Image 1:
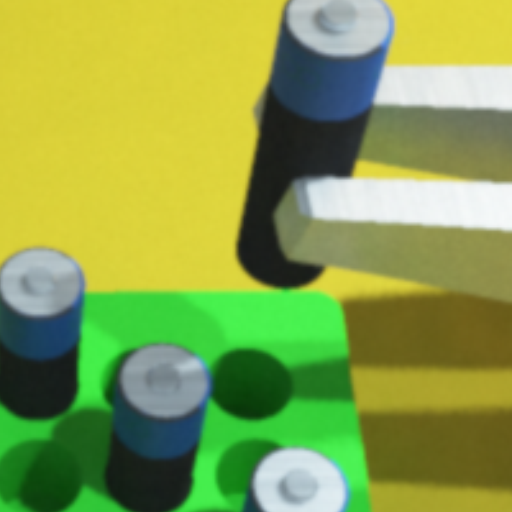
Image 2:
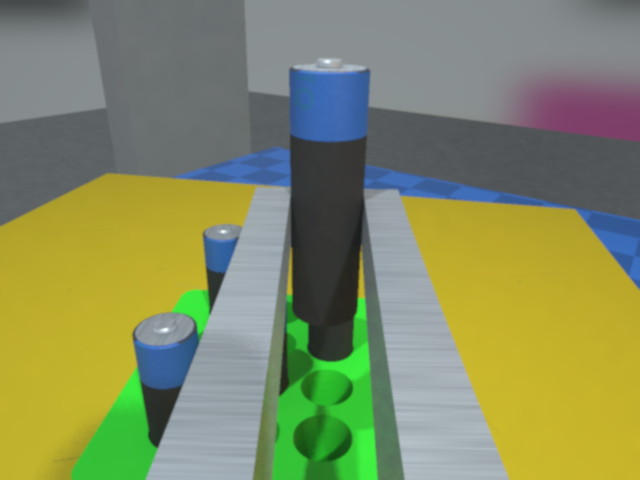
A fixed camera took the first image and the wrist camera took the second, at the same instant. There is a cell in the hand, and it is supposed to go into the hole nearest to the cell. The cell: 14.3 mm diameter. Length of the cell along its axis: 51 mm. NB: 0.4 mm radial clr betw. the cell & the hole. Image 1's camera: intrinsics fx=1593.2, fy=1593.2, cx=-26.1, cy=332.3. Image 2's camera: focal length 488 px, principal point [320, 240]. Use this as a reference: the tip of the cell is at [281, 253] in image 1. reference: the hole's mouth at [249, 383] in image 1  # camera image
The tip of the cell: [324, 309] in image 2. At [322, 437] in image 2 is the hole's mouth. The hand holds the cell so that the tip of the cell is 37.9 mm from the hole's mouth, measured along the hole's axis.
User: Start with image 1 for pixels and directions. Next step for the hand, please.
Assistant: It's lined up and straight, so push it straight in.
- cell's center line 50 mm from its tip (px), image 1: [338, 18]
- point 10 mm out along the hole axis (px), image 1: [257, 352]
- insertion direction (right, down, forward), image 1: [0.02, 0.56, 0.83]
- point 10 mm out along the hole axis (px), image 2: [323, 406]
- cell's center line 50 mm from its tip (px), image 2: [329, 67]
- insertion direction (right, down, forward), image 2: [-0.02, 0.91, 0.42]
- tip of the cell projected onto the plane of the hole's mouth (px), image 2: [321, 437]
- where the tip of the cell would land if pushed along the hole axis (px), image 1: [249, 385]
